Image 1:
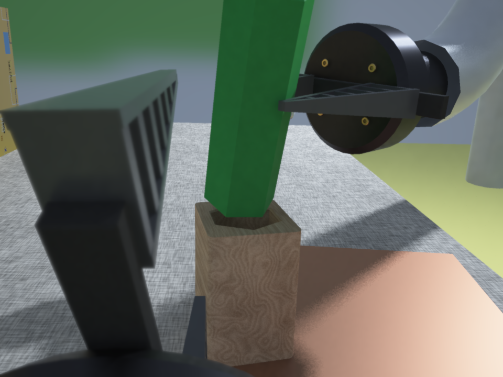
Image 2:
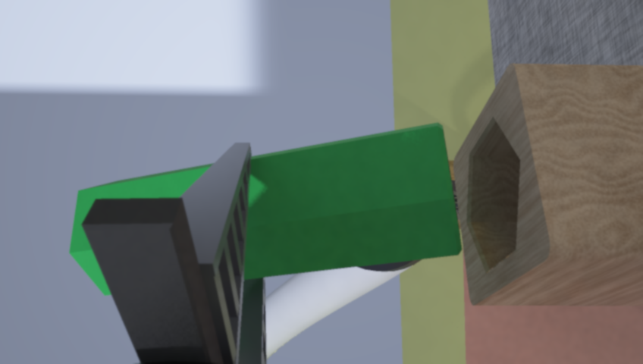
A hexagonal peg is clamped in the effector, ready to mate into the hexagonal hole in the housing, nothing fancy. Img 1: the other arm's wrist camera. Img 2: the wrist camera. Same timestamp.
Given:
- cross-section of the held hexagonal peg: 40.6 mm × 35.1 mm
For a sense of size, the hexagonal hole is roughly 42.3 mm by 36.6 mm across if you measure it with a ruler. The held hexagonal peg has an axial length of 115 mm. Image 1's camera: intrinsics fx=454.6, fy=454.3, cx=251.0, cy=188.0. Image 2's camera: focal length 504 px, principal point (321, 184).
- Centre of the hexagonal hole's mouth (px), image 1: (244, 215)
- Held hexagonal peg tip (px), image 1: (239, 199)
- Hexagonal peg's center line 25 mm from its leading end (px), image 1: (244, 162)
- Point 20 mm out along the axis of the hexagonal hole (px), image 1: (245, 182)
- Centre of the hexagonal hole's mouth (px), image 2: (489, 196)
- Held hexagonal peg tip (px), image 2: (452, 184)
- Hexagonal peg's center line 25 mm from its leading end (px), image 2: (365, 197)
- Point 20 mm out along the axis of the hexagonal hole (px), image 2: (418, 195)
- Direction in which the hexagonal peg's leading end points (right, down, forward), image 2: [0.95, -0.15, -0.25]
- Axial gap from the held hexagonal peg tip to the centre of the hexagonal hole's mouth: 10 mm
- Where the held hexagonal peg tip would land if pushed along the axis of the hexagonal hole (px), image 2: (488, 184)
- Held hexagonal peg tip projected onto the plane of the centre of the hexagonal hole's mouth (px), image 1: (238, 216)
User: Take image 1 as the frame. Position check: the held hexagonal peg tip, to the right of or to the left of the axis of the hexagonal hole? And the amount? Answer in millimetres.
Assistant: 3 mm left
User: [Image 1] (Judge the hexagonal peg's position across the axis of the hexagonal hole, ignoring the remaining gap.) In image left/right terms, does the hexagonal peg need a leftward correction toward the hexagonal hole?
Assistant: No
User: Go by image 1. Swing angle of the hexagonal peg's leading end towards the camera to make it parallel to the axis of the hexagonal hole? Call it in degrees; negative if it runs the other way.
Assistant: 18
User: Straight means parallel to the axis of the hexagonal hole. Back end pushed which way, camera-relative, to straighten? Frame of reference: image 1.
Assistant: Away from the camera.
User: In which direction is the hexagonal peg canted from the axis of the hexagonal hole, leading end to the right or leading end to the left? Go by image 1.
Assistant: Left
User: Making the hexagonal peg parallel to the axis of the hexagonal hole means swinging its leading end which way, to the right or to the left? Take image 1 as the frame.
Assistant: Right
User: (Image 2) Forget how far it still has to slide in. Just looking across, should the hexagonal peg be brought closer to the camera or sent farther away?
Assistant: closer
